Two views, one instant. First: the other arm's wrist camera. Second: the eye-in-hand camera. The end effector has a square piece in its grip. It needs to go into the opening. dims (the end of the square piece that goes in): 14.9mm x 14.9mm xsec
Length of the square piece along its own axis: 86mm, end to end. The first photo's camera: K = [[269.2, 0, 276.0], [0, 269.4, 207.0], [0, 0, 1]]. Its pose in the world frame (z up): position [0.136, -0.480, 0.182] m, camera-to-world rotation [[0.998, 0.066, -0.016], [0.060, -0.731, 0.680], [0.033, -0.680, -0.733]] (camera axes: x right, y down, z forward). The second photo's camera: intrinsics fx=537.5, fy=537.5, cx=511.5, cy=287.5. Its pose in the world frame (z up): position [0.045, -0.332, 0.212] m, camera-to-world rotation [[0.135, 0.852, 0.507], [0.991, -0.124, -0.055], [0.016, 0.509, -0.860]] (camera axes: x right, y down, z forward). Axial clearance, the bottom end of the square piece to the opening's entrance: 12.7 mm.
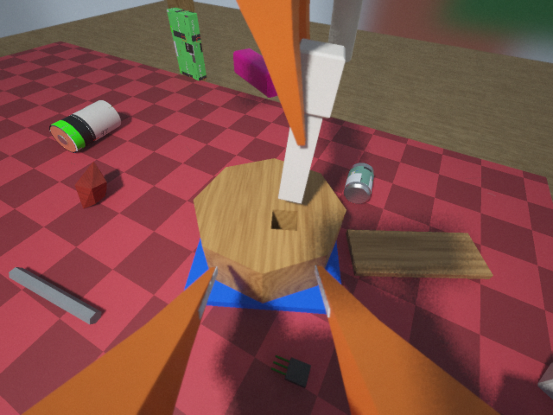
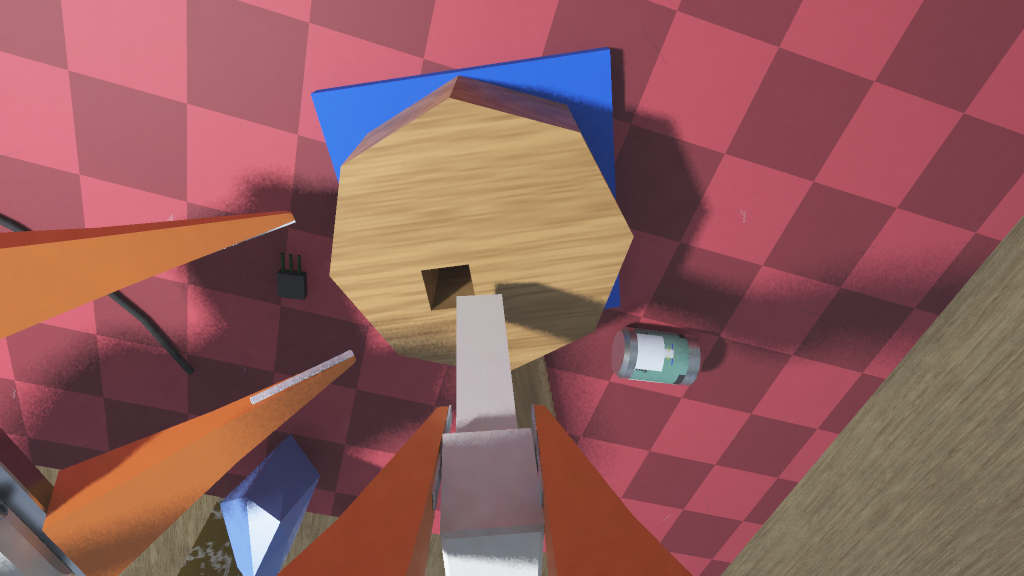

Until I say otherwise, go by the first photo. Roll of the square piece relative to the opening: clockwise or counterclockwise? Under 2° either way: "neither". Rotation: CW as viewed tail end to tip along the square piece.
clockwise

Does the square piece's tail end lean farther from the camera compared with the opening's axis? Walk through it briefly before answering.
If it were straight, the square piece would be seen about 46° from end-on
It's seen about 49° from end-on
Its tail end leans 49 - 46 = 3° farther from the camera, so its tip points closer to the camera
Answer: yes

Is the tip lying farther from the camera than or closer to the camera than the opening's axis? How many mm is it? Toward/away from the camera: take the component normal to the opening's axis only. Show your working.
The first photo: tip at (291, 194), opening at (284, 219)
The second photo: tip at (479, 311), opening at (449, 288)
Let g be the gap along the axis, d the offset away from the first photo's camera, and s the offset to the right in the first photo
s ≈ 2.7 mm
In the first photo it looks 16.6 mm out along the axis: 0.65 g + 0.76 d - 0.01 s = 16.6
In the second photo it looks 11.4 mm across the axis (right is positive): 0.96 d + 0.29 s = 11.4
Solving: g = 12.6 mm, d = 11.1 mm
Answer: farther, 11.1 mm

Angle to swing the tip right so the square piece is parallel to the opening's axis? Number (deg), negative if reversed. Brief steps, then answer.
Tip at (291, 194)
50 mm back along its center line: (306, 123)
If it were straight, that would be at (298, 125)
The difference has a component of 7.7 px right
At about 1.93 px/mm, that's 7.7 / 1.93 = 4.0 mm
Its tail end leans asin(4.0 / 50) = 5° that way, so its tip points left
Answer: +5

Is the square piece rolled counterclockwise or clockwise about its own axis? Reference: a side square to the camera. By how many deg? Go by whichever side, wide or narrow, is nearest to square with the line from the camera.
clockwise, 1°
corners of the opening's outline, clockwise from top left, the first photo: (272, 209), (297, 211), (297, 230), (270, 228)
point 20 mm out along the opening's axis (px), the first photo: (286, 198)
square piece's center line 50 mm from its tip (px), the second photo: (486, 426)
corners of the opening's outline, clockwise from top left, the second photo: (420, 270), (468, 264), (476, 305), (431, 310)
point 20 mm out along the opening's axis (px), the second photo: (444, 319)
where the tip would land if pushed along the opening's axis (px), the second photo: (481, 291)
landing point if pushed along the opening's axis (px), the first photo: (289, 207)

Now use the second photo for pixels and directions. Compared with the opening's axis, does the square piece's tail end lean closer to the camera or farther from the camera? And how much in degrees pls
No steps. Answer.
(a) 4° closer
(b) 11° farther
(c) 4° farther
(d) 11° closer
c

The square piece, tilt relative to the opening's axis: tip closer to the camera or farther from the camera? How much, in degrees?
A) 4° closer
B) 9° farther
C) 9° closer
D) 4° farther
A

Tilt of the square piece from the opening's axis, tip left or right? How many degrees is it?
left, 4°

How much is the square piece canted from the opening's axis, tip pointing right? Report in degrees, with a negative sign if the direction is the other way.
-4
